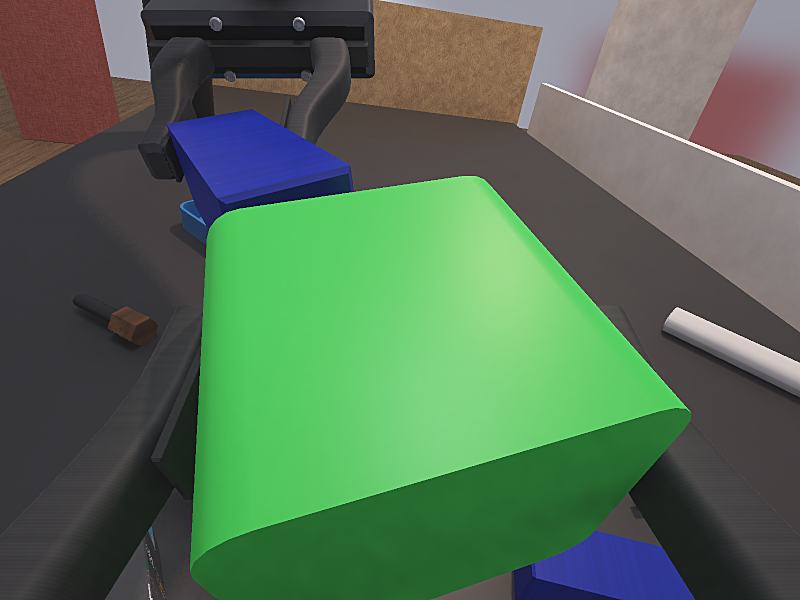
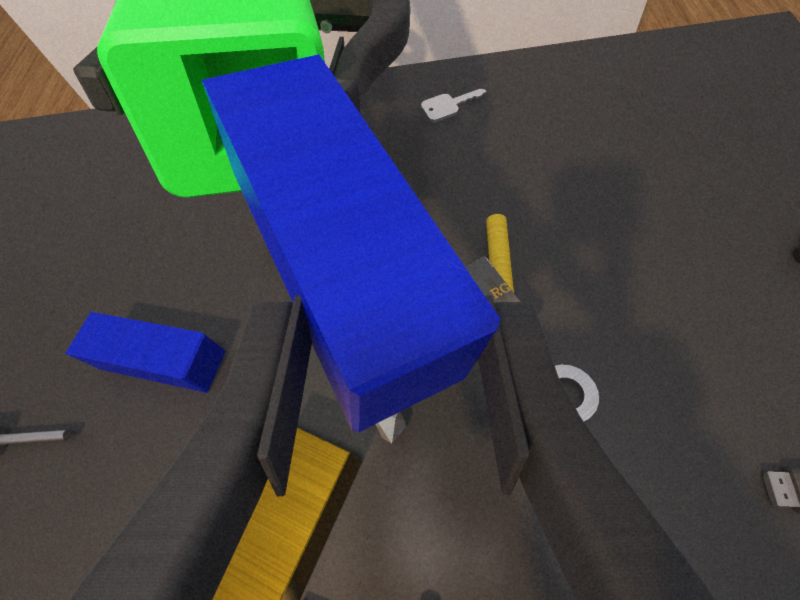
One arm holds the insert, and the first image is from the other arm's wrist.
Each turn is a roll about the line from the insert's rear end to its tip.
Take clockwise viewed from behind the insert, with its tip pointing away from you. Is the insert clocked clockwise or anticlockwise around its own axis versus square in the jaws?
clockwise
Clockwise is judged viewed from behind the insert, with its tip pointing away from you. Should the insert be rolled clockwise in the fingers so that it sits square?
no
